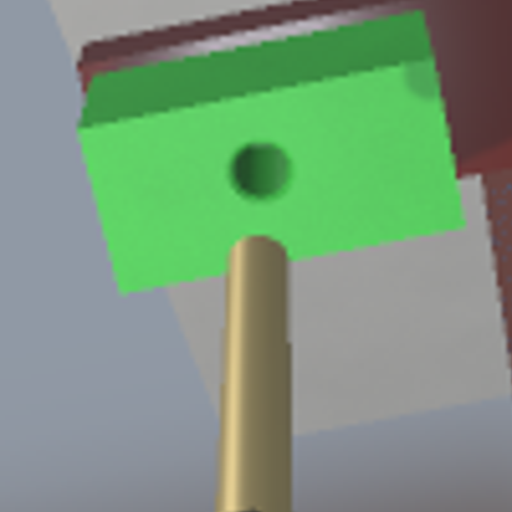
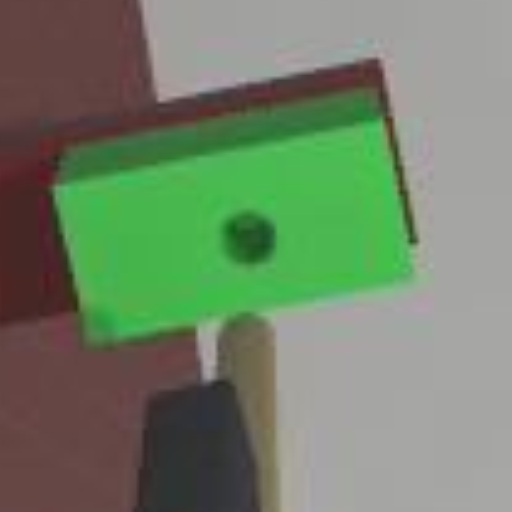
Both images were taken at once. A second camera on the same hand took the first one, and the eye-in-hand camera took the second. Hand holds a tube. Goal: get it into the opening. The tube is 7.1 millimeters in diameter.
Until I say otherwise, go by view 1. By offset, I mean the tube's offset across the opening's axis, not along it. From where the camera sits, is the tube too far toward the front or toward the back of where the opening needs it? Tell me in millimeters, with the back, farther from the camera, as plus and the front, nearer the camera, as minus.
-2.1 mm
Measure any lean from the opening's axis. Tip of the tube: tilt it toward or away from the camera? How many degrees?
Away, 5°
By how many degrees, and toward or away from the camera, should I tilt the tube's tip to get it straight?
5 degrees, away from the camera.
